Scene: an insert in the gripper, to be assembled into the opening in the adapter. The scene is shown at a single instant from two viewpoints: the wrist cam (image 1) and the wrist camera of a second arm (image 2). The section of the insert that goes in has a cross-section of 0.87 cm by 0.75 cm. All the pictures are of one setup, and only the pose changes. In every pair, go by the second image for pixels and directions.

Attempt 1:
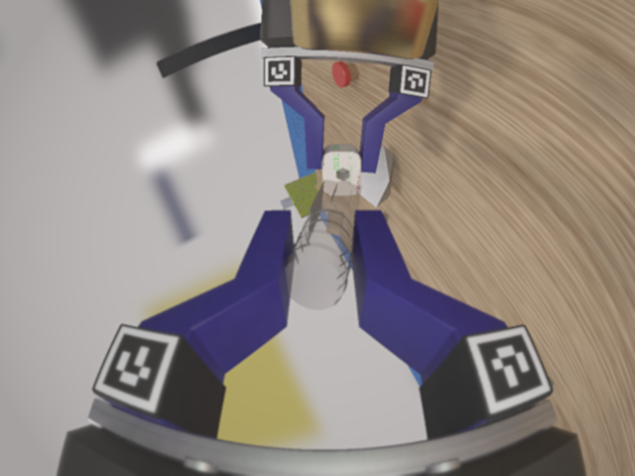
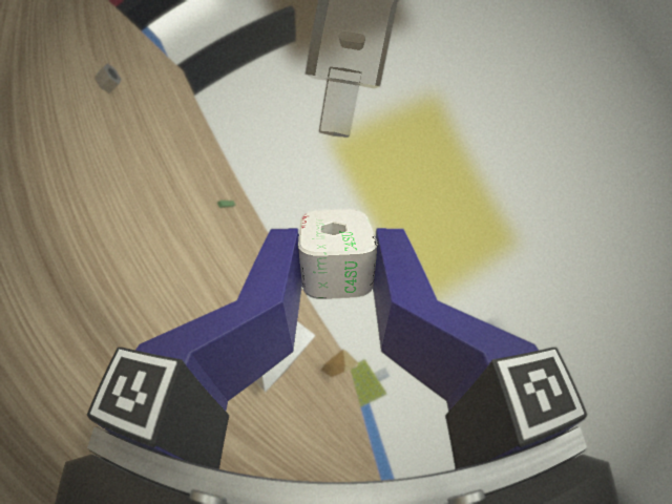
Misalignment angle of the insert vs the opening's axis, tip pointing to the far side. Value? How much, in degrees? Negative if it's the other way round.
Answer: 0.8

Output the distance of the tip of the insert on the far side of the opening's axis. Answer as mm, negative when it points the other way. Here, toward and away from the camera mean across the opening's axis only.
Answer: -6

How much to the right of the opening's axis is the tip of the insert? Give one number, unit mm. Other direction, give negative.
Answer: 1
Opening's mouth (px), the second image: [333, 227]

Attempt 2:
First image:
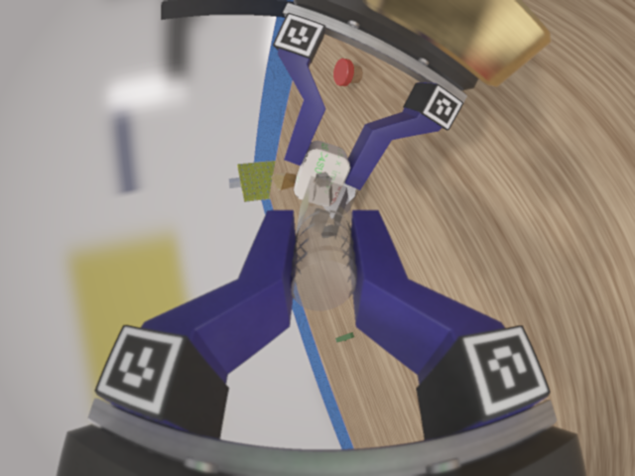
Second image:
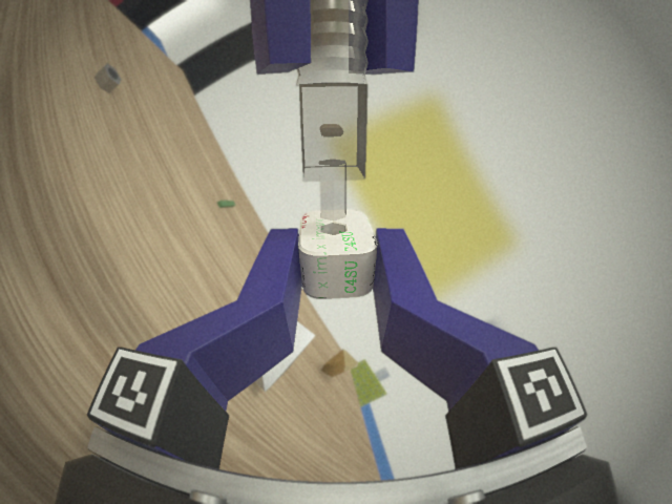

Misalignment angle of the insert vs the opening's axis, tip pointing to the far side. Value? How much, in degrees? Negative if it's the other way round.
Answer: 0.0

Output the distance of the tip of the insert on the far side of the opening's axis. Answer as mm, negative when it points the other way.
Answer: 0

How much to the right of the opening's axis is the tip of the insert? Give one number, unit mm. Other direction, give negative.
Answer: 0
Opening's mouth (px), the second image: [333, 227]

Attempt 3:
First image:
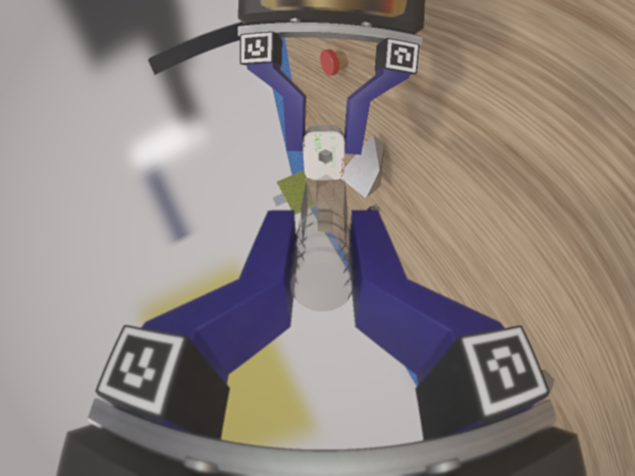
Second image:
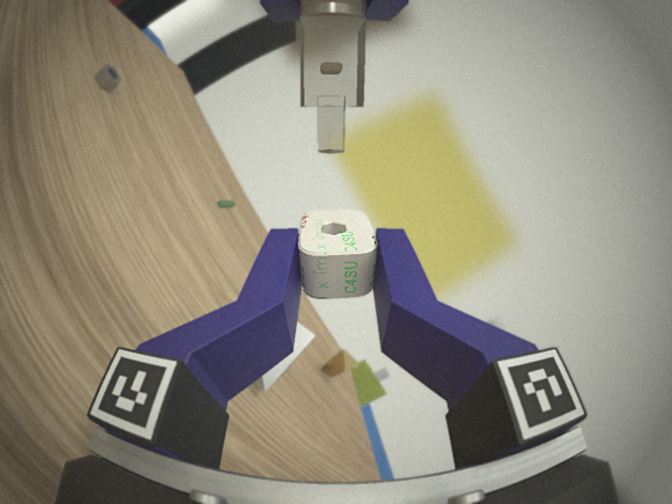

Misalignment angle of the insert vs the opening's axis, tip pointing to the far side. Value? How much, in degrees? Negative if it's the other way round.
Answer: -0.7

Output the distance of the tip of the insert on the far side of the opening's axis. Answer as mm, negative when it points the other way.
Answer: 5

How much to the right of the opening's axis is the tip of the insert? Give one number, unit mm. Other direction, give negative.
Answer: 0
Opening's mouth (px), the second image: [333, 227]
